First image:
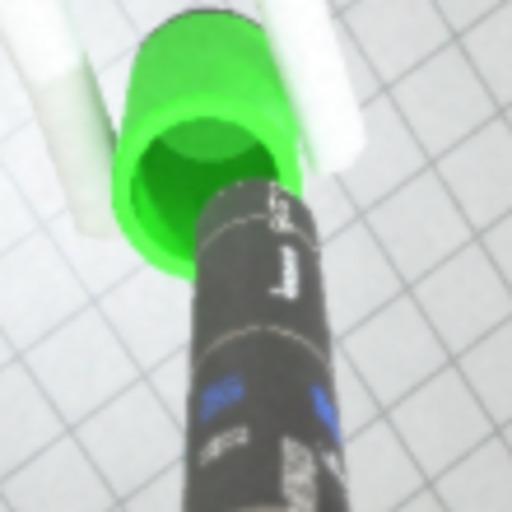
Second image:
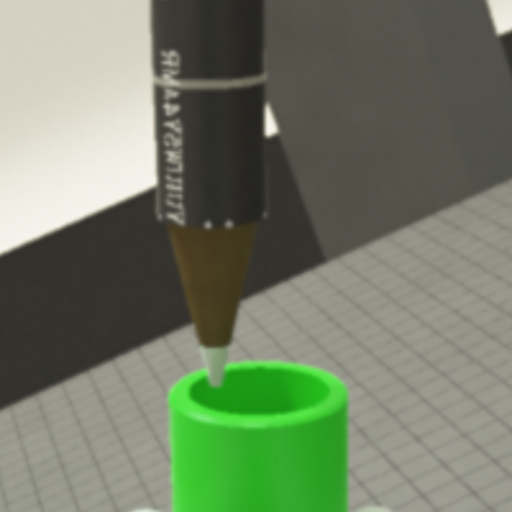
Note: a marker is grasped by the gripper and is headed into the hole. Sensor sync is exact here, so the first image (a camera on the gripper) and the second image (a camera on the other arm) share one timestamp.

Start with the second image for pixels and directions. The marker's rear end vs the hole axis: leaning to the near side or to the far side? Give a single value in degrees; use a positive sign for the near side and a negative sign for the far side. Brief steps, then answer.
If it were straight, the marker would be seen about 70° from end-on
It's seen about 70° from end-on
Its rear end leans 70 - 70 = 0°
So: 0

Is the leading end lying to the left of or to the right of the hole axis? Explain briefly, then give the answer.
Leading end at [216, 385], hole at [258, 390]
Gap along the axis ≈ 0.2 mm
Pushed straight in, it lands at [216, 386]
Its miss has a component of 42.6 px left
Scale that way ≈ 9.51 px/mm
Offset = 42.6 / 9.51 = 4.5 mm
So: Left

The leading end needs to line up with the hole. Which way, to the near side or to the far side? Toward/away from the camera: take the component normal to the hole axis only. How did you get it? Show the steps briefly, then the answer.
The second image: leading end at [216, 385], hole at [258, 390]
The first image: leading end at [254, 190], hole at [206, 191]
Let g be the gap along the axis, d the offset away from the second image's camera, and s the offset to the right in the second image
s ≈ -4.5 mm
In the second image it looks 0.6 mm out along the axis: 0.94 g + 0.35 d + 0.01 s = 0.6
In the first image it looks -0.2 mm out along the axis: 0.24 g + 0.91 d + 0.35 s = -0.2
Solving: g = 0.1 mm, d = 1.5 mm
So: Near side

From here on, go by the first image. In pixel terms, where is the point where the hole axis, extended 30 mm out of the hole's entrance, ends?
[203, 273]

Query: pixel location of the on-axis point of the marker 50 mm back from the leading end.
[260, 339]

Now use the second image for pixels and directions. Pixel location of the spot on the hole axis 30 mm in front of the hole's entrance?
[254, 104]

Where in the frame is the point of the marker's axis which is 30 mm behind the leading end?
[209, 100]

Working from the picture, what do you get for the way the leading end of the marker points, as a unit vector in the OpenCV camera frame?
[0.01, 0.94, 0.33]

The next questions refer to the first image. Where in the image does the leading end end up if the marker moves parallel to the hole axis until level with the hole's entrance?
[254, 190]

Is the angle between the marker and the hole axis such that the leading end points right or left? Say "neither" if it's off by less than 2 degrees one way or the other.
neither

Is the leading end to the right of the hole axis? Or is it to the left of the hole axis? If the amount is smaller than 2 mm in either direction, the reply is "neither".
Right

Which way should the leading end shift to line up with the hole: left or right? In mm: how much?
Left, 4.7 mm
